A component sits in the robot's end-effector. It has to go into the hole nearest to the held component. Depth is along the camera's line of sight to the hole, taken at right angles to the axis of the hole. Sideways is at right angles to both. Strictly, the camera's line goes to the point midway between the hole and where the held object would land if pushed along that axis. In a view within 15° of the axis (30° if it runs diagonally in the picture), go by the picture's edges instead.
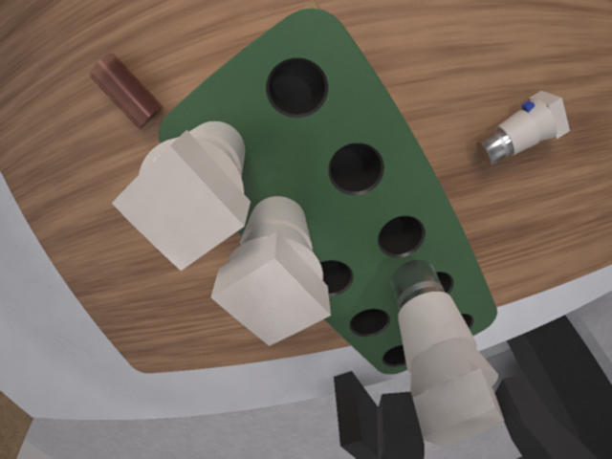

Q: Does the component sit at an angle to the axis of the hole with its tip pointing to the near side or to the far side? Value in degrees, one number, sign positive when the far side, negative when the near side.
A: -8
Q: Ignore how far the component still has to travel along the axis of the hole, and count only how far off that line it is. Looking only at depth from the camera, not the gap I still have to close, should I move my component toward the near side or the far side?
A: Toward the near side.
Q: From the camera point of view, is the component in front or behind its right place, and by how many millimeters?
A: Behind, 10.2 mm
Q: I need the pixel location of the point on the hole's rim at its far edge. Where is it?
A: [408, 253]
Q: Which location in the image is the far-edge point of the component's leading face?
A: [417, 287]
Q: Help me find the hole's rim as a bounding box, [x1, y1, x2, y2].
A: [380, 217, 423, 255]
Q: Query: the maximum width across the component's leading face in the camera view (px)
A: 43
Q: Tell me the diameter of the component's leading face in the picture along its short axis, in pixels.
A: 27
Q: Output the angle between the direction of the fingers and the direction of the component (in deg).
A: 13
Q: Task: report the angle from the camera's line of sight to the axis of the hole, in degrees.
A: 37
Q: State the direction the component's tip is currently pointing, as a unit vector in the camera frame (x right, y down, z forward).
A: [-0.07, -0.63, 0.78]
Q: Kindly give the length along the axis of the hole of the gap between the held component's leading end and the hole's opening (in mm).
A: 12.7
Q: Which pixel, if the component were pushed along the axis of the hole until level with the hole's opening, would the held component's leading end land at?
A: [404, 257]
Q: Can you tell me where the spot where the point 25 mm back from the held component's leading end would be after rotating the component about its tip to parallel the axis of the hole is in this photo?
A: [430, 319]
